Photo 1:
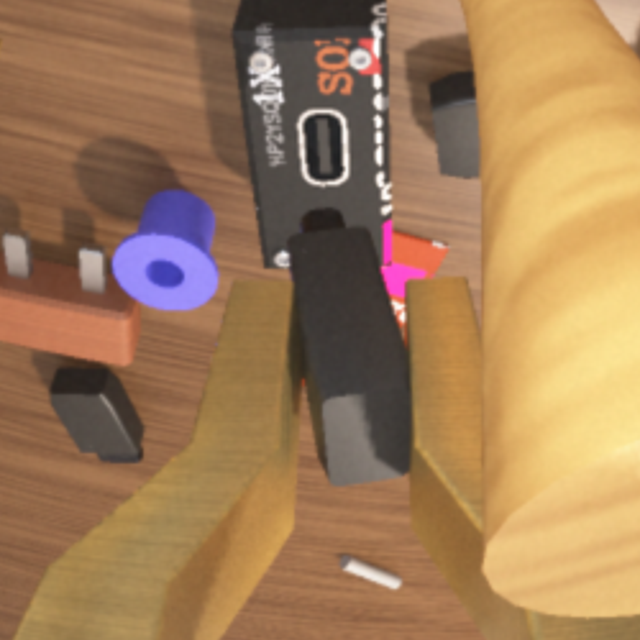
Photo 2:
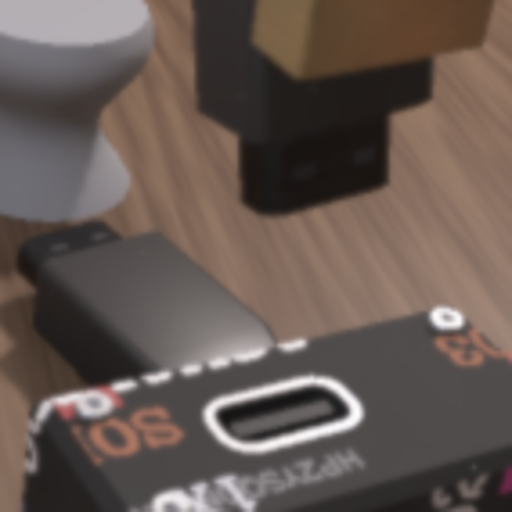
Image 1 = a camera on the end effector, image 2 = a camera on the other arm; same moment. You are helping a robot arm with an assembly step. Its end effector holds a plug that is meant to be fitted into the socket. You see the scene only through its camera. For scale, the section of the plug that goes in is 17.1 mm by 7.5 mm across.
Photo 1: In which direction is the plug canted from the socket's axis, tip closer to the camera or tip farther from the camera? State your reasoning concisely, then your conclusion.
Tip at (323, 247)
30 mm back along its center line: (351, 368)
If it were straight, that would be at (316, 383)
The difference has a component of 13.2 px closer to the camera
At about 4.1 px/mm, that's 13.2 / 4.1 = 3.2 mm
Its tail end leans asin(3.2 / 30) = 6° that way, so its tip points farther from the camera
So: farther
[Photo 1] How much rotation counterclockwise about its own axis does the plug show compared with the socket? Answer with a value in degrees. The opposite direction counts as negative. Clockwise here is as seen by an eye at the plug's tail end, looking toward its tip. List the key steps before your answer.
Across its tip, its midline runs from (302, 249) to (344, 244)
Matched to the socket, that would run from (302, 250) to (344, 244)
So it's rolled about 1° clockwise
So: -1
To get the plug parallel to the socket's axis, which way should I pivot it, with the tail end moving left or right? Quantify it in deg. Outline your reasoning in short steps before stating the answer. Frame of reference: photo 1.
Tip at (323, 247)
30 mm back along its center line: (351, 368)
If it were straight, that would be at (316, 383)
The difference has a component of 33.3 px right
At about 6.85 px/mm, that's 33.3 / 6.85 = 4.9 mm
Its tail end leans asin(4.9 / 30) = 9° that way, so its tip points left
So: left, 9°
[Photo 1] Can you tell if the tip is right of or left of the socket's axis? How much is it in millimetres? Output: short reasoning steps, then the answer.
Tip at (323, 247), socket at (323, 148)
Gap along the axis ≈ 30.7 mm
Pushed straight in, it lands at (328, 145)
Its miss has a component of 4.8 px right
Scale that way ≈ 4.88 px/mm
Offset = 4.8 / 4.88 = 1.0 mm
So: right, 1.0 mm
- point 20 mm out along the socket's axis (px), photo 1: (320, 211)
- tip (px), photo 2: (315, 191)
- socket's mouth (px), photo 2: (283, 413)
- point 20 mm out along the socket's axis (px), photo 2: (310, 276)
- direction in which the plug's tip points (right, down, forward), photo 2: [0.07, 0.91, 0.42]
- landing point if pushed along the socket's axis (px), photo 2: (272, 409)
